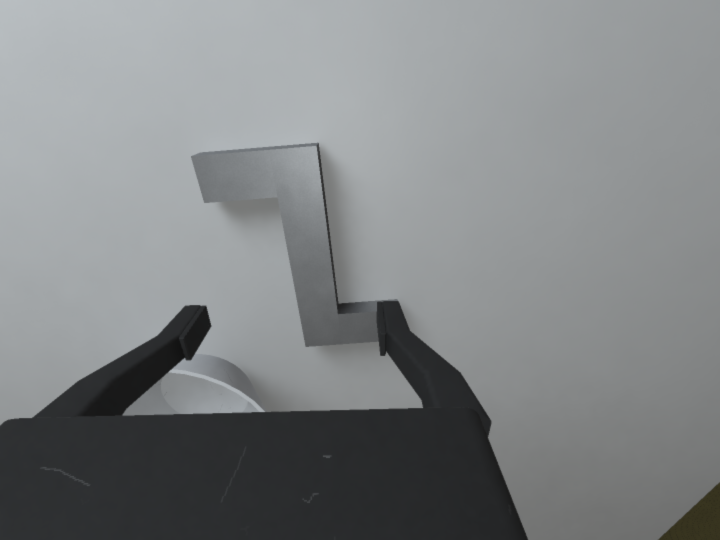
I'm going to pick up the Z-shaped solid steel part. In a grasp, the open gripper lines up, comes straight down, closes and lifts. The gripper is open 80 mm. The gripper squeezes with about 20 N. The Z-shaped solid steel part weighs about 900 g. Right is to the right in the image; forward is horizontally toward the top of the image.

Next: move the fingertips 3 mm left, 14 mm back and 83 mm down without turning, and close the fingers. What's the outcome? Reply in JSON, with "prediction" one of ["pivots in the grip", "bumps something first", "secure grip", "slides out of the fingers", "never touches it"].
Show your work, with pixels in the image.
Open fingertips: (251, 265) and (364, 263)
Their height above the table: 18 mm
Way in: clear.
Between the pads: nothing. They close 3 mm short of it.
Answer: {"prediction": "never touches it"}

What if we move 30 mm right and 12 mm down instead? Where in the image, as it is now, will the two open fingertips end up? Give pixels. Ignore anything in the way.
(277, 301) and (434, 298)

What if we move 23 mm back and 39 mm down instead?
(240, 309) and (371, 306)

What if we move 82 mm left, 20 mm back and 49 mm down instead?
(112, 299) and (241, 296)

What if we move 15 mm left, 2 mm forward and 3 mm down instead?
(179, 308) and (345, 305)

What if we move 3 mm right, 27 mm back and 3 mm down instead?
(228, 356) and (381, 352)

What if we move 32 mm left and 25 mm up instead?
(108, 351) and (303, 347)

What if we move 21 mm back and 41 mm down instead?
(240, 305) and (371, 302)

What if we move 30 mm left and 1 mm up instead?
(145, 317) and (314, 313)
